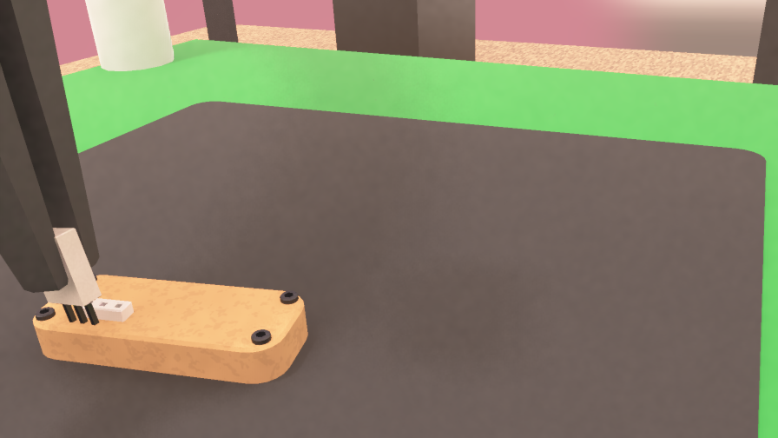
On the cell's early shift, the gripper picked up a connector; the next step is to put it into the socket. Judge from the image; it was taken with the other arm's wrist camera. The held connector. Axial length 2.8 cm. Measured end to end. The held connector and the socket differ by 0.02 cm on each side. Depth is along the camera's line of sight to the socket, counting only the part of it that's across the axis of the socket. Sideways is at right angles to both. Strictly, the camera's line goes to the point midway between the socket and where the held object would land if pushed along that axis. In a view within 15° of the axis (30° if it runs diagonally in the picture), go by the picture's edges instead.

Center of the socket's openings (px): (103, 303)
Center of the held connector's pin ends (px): (84, 322)
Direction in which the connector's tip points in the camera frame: [0.21, 0.92, 0.34]
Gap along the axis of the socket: 2.1 mm
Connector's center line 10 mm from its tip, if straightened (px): (75, 292)
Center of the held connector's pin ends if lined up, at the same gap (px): (101, 297)
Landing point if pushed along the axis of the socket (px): (86, 328)

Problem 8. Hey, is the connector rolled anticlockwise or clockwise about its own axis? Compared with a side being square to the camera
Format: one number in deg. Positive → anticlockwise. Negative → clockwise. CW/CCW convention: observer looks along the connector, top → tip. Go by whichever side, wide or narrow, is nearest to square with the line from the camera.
+30

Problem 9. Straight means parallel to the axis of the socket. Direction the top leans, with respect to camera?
Away from the camera.

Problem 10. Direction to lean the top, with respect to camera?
Toward the camera.

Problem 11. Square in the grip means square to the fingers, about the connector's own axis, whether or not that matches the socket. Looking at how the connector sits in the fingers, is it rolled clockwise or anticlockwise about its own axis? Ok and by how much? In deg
Clockwise, 15 deg

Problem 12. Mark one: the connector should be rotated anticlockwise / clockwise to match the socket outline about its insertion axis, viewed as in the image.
anticlockwise

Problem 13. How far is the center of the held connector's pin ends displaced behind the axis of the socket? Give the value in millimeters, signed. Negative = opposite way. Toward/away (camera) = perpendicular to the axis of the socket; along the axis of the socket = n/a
-11.7

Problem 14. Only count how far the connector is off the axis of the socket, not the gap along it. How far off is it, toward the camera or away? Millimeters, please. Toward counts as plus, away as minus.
+11.7 mm

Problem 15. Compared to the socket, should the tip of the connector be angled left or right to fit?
Left.

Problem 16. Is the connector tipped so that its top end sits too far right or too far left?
left

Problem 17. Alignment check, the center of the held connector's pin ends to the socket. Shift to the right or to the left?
Right
